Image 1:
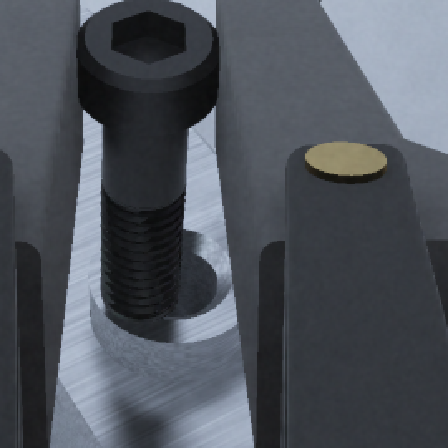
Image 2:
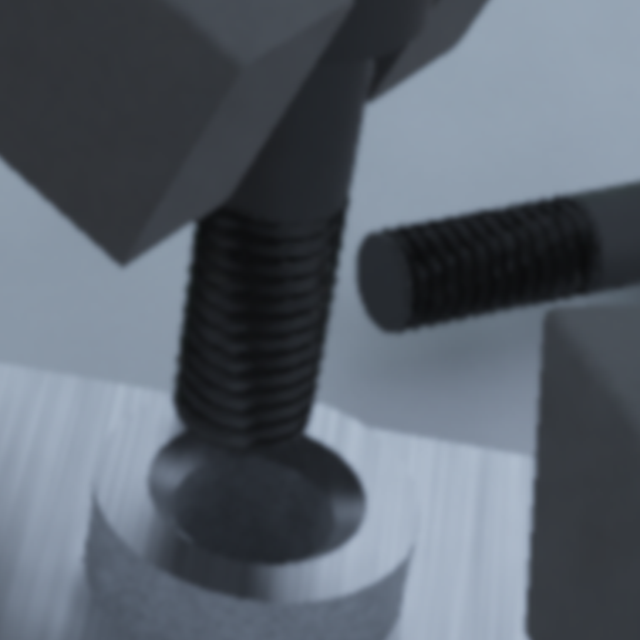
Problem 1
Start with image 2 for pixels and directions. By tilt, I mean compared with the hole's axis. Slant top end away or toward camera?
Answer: away
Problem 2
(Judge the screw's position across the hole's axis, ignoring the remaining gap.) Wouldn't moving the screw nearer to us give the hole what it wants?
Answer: Yes
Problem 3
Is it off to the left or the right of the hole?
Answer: left
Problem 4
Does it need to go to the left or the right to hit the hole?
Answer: right
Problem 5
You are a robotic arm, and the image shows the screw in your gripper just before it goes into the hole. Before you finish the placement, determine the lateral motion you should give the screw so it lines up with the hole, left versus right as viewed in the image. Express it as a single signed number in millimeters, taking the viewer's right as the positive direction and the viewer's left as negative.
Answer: +1.5 mm
